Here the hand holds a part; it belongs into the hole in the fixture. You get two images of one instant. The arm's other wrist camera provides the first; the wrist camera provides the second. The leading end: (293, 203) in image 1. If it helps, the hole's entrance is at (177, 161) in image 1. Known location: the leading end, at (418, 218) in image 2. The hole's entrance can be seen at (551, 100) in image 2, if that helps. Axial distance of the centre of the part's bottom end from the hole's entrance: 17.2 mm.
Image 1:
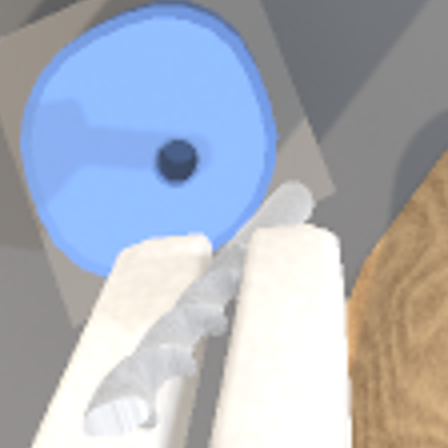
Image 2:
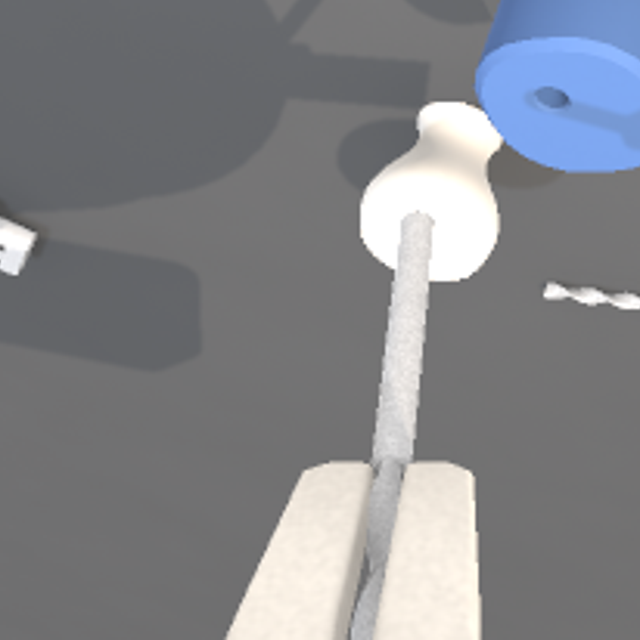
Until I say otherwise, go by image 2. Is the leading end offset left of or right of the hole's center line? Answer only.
Left

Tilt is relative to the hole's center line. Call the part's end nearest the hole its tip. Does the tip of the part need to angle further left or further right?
Further right

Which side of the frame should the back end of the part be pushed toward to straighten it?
Left
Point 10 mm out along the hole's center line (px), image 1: (174, 179)
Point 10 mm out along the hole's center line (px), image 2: (530, 180)
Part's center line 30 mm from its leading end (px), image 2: (378, 584)
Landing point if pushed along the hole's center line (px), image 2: (467, 76)
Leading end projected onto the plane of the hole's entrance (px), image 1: (283, 169)

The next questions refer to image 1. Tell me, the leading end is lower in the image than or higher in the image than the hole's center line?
Lower
